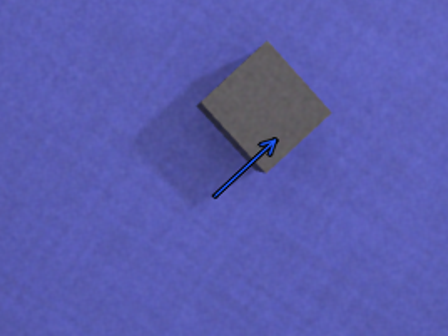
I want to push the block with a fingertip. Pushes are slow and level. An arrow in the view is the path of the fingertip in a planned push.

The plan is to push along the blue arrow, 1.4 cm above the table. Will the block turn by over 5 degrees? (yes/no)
yes
